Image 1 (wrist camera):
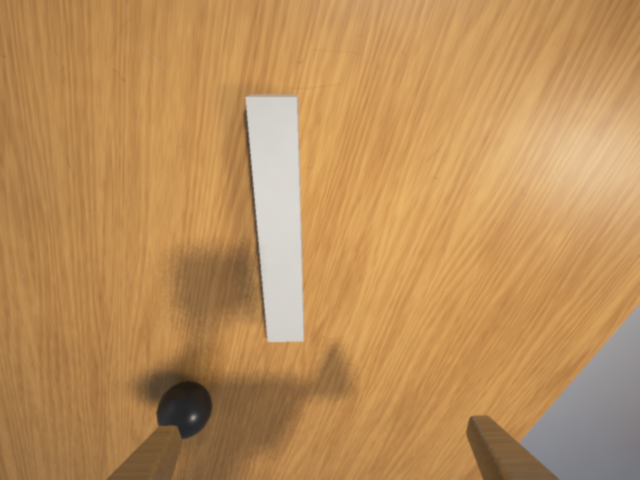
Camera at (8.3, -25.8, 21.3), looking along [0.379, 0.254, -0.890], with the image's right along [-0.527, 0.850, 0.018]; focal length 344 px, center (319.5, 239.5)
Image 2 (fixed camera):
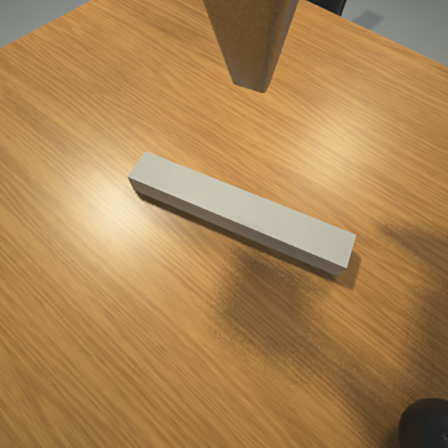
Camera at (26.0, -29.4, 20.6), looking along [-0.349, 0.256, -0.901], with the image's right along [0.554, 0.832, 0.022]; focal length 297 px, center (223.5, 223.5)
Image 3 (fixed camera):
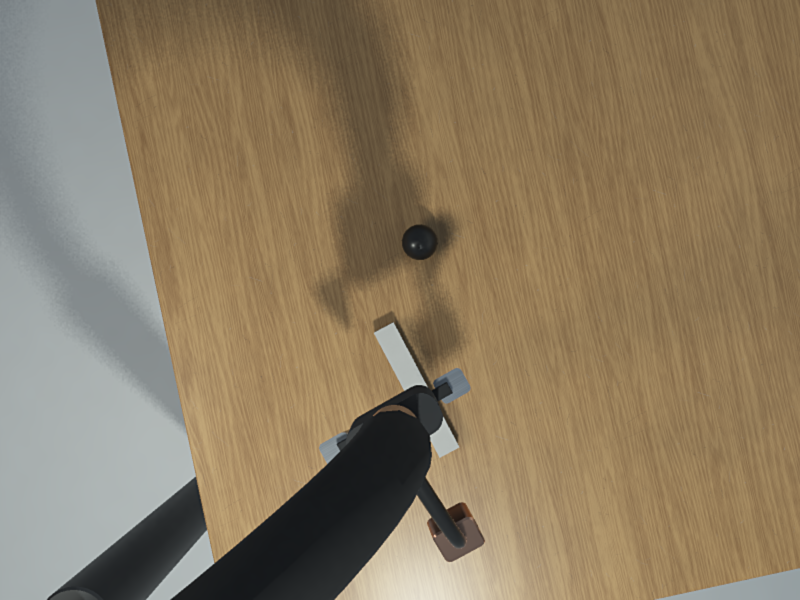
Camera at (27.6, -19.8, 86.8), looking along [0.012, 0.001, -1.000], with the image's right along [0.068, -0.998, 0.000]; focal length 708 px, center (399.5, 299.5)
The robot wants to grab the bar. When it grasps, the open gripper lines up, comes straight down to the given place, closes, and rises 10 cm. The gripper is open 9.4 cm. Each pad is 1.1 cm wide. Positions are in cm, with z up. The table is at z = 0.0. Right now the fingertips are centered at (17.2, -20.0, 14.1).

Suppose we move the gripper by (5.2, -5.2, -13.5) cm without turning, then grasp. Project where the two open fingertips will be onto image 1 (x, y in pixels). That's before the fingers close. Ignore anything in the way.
(147, 265) and (283, 260)

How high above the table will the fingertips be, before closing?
0.6 cm

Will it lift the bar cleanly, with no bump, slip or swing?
No
